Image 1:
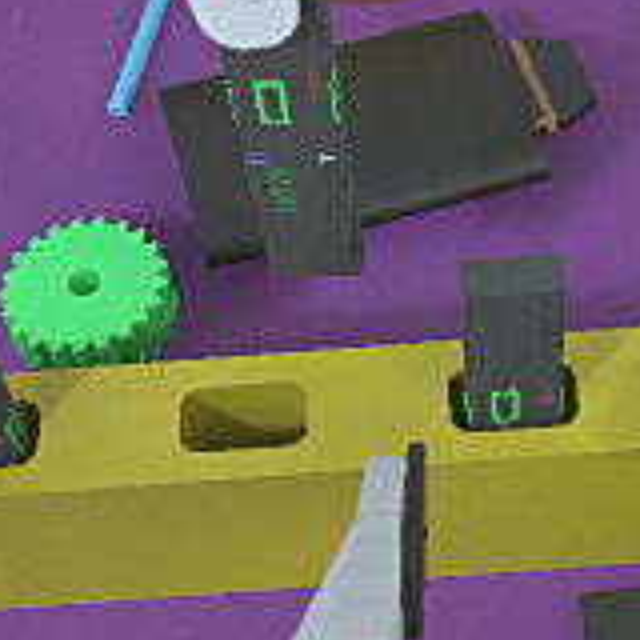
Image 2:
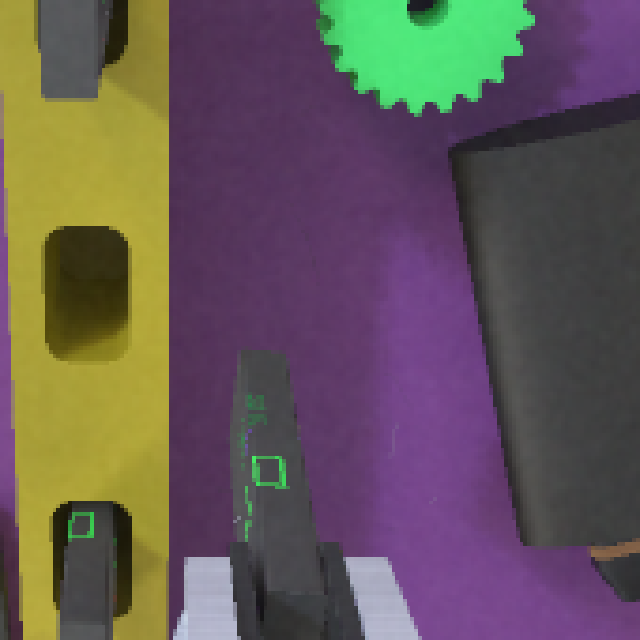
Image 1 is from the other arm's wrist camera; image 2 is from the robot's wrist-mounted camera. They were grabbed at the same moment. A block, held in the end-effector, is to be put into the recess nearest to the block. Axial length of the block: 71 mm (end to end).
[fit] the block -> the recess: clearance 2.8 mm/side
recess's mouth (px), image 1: (244, 416)
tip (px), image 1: (317, 260)
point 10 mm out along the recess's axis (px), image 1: (234, 382)
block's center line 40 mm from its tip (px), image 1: (285, 91)
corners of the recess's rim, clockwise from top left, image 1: (181, 389), (308, 379), (308, 444), (178, 454)
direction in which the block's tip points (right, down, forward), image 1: [0.04, 0.56, 0.83]
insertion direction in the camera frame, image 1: [0.04, 0.56, 0.83]
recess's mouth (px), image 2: (87, 295)
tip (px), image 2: (257, 399)
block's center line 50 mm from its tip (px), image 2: (277, 561)
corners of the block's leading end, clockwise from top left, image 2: (240, 347), (287, 352), (273, 449), (227, 444)
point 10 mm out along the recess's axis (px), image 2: (84, 319)
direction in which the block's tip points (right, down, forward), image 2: [0.00, -0.41, 0.91]
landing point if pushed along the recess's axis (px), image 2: (254, 379)
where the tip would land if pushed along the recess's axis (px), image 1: (322, 288)
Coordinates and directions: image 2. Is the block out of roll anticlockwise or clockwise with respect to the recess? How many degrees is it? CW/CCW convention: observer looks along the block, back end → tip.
clockwise, 6°
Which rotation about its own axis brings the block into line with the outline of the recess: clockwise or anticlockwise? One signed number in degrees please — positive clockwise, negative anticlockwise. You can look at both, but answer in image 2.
-6
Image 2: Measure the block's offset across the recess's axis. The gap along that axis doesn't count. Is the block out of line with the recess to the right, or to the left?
right
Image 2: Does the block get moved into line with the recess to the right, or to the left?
left
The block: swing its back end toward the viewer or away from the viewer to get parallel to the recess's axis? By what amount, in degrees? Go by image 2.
0°
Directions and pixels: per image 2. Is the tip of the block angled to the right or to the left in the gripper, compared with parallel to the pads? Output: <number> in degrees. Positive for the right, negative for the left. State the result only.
0
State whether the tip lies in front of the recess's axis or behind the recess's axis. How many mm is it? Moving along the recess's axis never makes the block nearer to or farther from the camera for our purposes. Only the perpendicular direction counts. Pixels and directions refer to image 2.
behind, 13.2 mm
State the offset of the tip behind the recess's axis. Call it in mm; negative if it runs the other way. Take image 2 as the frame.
13.2
